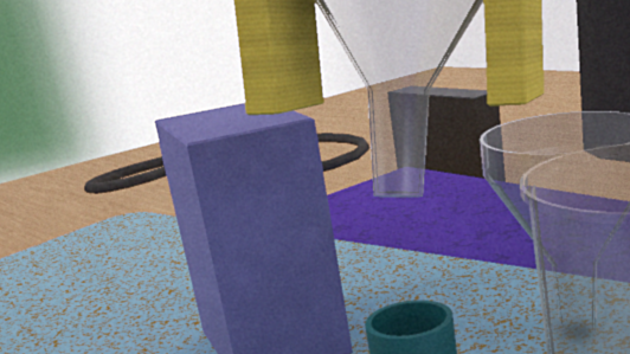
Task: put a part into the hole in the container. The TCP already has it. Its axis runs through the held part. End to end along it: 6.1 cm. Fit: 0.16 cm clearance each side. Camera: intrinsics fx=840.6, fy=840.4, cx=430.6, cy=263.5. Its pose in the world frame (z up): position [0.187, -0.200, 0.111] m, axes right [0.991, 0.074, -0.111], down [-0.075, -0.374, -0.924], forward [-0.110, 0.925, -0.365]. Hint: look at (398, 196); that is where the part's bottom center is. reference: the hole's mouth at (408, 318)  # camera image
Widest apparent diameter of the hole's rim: 76 px
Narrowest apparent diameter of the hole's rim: 32 px
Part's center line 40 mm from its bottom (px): (398, 7)
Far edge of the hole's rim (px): (406, 303)
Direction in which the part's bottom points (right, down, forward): [0.00, 1.00, 0.03]
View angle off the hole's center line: 65°
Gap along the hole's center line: 24.6 mm
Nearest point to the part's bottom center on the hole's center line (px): (394, 209)
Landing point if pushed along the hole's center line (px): (412, 300)
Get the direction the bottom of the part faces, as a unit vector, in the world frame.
[-0.08, -0.34, -0.94]
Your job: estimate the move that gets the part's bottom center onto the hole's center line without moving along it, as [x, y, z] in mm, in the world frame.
[0.2, -9.1, 0.0]
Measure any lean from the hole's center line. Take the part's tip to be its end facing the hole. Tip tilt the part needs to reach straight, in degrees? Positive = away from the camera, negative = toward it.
+19°
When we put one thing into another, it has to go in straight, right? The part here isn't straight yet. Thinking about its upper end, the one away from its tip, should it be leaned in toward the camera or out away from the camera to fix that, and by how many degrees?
In toward the camera, 19 degrees.
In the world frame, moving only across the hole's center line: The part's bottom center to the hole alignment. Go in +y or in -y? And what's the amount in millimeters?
-y, 9.1 mm
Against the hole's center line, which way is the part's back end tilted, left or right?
Right
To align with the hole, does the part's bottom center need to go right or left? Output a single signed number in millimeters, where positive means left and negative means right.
1.2
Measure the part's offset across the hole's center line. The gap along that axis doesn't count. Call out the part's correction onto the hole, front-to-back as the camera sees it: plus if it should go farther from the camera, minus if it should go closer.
-9.0 mm
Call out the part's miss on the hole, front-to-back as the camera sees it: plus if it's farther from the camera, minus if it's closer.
+9.0 mm
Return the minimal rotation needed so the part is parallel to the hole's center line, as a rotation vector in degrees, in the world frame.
[20, -5, 0]
